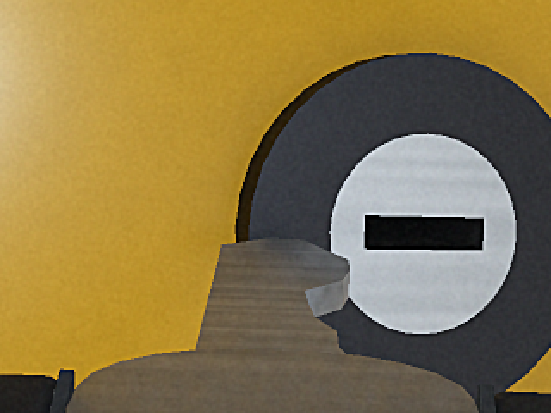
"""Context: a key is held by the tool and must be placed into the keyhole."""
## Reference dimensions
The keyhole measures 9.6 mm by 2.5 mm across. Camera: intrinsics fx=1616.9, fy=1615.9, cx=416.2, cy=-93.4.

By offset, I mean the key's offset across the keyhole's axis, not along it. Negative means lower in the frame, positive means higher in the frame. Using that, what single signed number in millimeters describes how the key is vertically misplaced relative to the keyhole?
-4 mm

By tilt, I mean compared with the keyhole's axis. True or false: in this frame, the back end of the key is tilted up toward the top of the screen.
False

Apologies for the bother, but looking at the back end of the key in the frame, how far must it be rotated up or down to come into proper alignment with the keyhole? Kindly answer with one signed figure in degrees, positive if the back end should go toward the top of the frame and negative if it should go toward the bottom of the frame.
+10.3°

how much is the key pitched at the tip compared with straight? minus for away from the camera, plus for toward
-12.7°

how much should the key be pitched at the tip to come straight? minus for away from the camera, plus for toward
+12.7°

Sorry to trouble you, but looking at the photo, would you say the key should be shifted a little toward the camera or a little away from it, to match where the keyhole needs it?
away
